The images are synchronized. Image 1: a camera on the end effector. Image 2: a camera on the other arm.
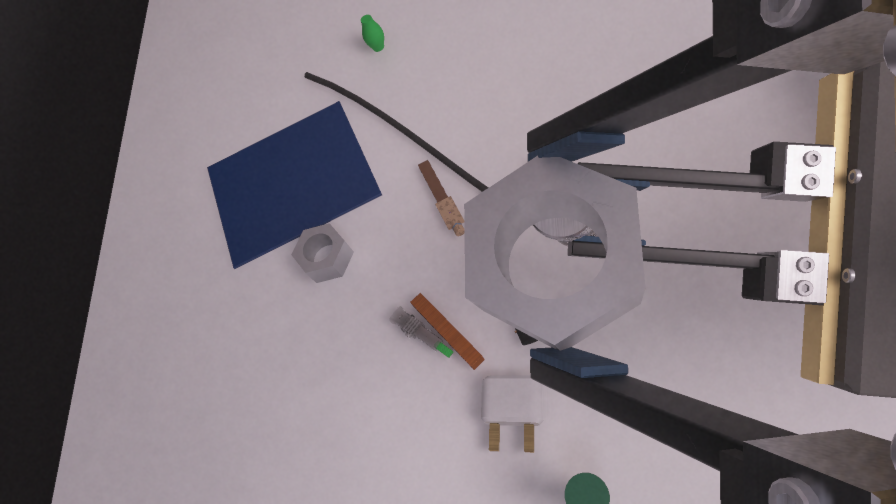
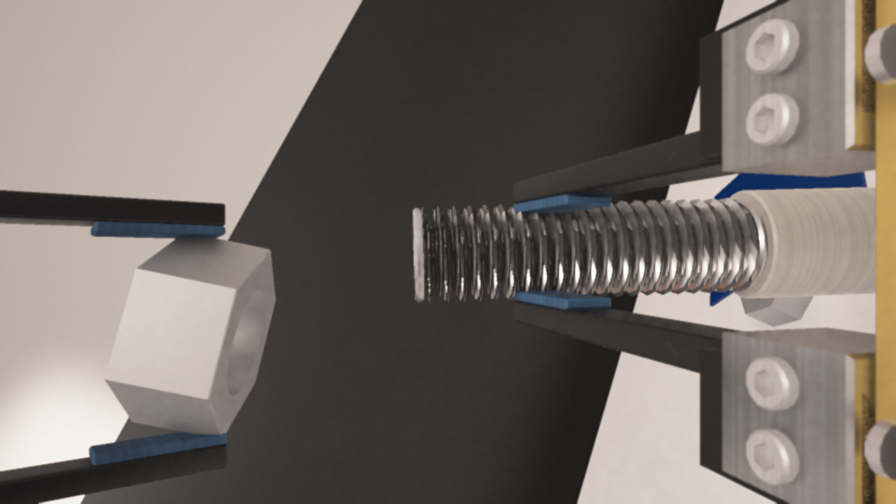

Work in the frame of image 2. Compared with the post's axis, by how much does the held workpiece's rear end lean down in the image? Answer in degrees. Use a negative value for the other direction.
-14.0
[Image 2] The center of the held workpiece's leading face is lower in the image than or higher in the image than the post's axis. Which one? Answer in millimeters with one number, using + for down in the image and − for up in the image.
+19.1
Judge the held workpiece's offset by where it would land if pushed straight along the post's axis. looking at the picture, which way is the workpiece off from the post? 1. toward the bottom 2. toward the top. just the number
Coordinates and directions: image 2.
1
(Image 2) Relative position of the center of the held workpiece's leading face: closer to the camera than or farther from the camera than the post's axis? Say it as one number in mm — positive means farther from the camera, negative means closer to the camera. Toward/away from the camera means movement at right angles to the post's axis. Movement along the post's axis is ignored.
-2.5
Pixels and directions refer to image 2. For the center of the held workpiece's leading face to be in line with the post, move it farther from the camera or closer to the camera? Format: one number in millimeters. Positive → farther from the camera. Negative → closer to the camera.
+2.5
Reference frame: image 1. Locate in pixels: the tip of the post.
(560, 202)
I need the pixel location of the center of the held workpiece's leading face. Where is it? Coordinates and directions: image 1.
(557, 264)
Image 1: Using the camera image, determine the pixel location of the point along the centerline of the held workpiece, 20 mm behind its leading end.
(549, 244)
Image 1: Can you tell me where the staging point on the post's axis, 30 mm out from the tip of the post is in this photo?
(550, 193)
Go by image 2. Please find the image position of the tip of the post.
(414, 255)
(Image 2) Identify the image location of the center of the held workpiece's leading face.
(247, 342)
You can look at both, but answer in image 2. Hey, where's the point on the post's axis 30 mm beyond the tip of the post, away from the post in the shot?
(289, 259)
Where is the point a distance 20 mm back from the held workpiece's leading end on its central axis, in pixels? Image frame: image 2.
(161, 324)
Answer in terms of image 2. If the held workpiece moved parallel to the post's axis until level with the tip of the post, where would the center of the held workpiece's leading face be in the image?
(417, 335)
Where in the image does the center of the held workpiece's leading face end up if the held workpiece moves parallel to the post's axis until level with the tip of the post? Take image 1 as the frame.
(569, 262)
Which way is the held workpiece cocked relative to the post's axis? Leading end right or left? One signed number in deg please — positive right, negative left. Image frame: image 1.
-0.5
